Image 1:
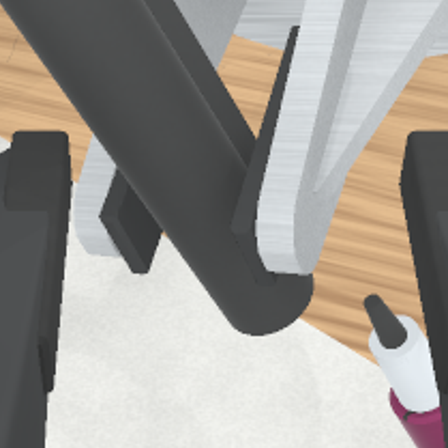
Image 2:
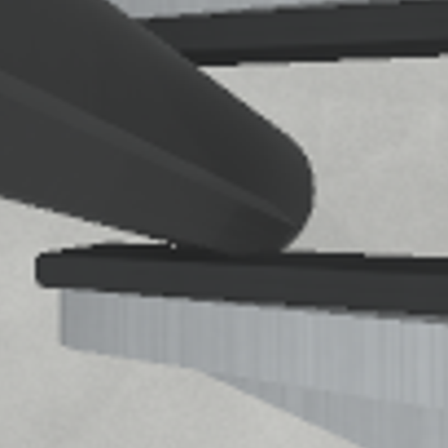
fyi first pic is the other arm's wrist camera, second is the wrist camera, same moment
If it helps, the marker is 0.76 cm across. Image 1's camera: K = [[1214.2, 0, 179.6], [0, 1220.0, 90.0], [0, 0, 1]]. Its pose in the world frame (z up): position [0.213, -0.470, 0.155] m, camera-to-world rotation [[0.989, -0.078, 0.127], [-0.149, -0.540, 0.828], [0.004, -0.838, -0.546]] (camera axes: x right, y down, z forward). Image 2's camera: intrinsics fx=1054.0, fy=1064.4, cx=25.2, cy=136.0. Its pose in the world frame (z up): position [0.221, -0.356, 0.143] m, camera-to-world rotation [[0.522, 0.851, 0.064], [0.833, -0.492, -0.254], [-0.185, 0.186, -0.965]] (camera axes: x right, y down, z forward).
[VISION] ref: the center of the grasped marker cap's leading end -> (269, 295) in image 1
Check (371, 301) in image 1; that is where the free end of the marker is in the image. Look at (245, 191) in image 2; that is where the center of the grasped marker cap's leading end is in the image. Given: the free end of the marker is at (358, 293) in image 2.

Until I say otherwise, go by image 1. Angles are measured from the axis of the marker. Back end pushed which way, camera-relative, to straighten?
Away from the camera.
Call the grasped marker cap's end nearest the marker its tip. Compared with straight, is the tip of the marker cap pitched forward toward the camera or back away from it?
The tip is pitched back away from the camera.
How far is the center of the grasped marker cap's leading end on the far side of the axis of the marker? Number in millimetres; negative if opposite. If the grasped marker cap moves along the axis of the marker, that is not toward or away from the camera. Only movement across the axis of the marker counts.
-2
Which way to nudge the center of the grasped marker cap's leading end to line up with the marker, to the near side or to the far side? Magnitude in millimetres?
2 mm to the far side
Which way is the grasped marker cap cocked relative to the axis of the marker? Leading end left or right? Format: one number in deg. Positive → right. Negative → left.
-0.6
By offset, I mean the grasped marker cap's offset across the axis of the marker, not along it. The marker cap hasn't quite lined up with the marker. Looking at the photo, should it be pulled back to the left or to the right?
It should be pulled back to the right.
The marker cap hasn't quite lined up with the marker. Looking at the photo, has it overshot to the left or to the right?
It has overshot to the left.
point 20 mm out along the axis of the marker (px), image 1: (307, 195)
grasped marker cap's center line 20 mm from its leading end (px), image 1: (199, 189)
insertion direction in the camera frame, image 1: [0.46, 0.70, 0.54]
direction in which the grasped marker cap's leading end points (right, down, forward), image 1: [0.43, 0.67, 0.60]
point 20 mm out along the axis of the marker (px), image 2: (321, 263)
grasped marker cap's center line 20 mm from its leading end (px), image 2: (162, 150)
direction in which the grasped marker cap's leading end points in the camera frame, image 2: [0.46, 0.18, 0.87]
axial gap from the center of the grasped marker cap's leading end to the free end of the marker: 12 mm
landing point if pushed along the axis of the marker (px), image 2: (273, 215)
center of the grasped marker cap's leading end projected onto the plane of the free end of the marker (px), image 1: (309, 353)
